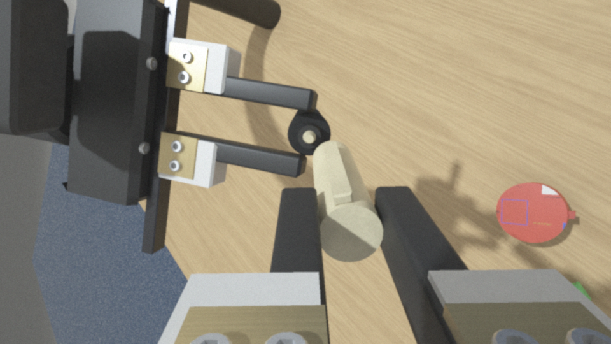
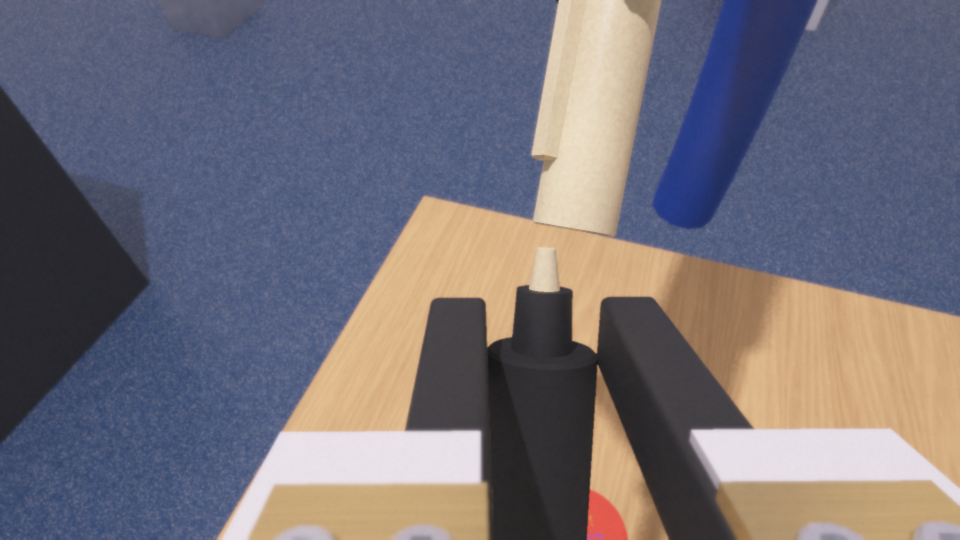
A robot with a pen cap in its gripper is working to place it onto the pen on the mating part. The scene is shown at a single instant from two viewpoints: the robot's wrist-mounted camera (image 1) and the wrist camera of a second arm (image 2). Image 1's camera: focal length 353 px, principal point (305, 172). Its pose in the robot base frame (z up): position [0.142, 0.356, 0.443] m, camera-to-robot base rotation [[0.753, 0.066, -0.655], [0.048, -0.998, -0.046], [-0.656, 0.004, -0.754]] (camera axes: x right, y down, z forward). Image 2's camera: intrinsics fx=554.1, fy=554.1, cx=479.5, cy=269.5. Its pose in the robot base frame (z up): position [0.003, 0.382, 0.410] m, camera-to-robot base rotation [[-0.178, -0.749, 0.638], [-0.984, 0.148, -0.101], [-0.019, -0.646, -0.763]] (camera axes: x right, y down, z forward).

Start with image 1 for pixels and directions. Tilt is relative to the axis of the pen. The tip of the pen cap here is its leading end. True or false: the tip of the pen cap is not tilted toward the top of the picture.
False

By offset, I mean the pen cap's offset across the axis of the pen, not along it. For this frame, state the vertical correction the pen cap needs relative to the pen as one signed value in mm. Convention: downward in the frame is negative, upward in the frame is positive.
+7.1 mm

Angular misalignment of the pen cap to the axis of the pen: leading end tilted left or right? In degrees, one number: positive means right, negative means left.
0

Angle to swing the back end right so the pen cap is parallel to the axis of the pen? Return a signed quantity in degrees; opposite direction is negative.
0

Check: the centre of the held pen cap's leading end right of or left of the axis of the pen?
Right

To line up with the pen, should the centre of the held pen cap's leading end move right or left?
Left
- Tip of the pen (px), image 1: (309, 139)
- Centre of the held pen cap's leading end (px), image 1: (332, 159)
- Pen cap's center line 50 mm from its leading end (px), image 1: (349, 228)
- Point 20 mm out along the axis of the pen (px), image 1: (310, 146)
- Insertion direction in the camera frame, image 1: [0.00, -0.21, 0.98]
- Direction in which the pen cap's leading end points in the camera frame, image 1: [-0.01, -0.35, 0.94]
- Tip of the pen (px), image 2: (546, 248)
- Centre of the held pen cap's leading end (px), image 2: (573, 230)
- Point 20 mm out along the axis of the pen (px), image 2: (552, 116)
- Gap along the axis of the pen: 2.5 mm
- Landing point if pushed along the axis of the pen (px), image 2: (572, 244)
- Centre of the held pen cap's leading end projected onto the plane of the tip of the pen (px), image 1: (331, 158)
